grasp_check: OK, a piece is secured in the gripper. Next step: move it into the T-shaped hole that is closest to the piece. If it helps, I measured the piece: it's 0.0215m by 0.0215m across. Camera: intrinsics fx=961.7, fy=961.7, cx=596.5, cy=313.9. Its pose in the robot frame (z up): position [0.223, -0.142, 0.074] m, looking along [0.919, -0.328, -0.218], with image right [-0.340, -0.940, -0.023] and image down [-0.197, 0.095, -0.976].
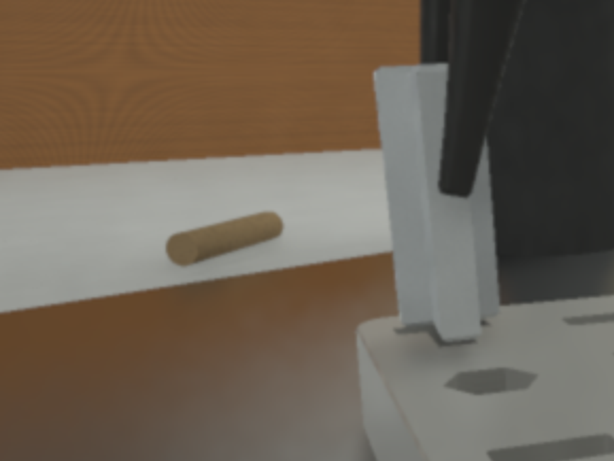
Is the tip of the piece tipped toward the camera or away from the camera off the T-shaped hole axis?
away
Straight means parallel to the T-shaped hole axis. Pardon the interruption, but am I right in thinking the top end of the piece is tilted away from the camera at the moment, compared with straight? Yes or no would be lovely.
No
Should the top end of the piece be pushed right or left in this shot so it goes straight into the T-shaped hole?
Right.
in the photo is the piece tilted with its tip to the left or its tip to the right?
right
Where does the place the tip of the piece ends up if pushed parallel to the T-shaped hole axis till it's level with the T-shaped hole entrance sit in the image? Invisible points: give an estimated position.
[455, 341]
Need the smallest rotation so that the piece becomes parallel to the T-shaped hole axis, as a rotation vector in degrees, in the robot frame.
[2, 2, 0]
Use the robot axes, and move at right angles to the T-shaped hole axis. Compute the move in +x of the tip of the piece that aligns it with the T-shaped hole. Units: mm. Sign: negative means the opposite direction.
7.4
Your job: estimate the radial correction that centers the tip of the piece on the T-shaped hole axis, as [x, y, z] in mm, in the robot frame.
[7.4, 0.0, 0.0]
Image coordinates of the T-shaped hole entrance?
[448, 334]
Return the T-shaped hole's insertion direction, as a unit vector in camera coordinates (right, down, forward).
[0.02, 0.98, 0.22]
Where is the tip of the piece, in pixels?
[454, 328]
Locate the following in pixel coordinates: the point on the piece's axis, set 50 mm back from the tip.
[433, 91]
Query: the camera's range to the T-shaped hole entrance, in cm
21.8 cm
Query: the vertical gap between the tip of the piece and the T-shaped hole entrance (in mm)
2.9 mm
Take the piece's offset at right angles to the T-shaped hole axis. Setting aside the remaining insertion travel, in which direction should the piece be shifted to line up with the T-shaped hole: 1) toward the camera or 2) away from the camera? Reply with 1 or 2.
2
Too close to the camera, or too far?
Too close.
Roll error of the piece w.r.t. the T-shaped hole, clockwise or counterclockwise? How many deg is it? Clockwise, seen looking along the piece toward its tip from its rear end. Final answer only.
clockwise, 4 deg
